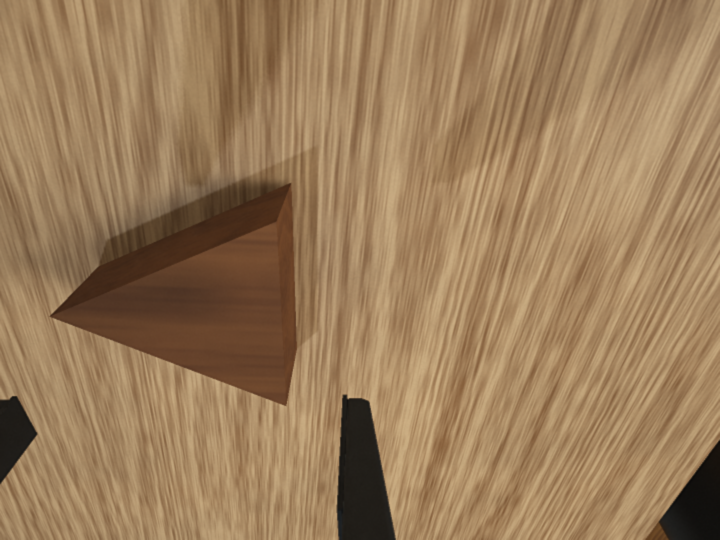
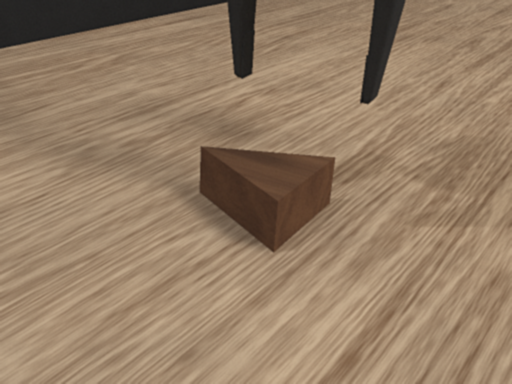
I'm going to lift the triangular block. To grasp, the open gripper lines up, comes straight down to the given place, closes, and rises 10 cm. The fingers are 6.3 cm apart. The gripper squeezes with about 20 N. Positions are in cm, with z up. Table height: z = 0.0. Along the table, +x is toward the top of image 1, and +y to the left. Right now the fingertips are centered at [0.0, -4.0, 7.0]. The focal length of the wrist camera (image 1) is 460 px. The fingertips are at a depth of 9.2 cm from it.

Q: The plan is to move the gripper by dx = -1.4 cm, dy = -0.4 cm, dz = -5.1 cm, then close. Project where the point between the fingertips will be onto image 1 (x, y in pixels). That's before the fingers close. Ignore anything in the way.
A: [260, 316]

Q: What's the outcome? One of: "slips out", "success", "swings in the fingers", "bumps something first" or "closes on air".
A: bumps something first

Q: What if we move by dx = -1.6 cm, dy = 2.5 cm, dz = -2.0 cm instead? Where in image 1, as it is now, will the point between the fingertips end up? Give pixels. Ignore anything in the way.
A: [125, 397]
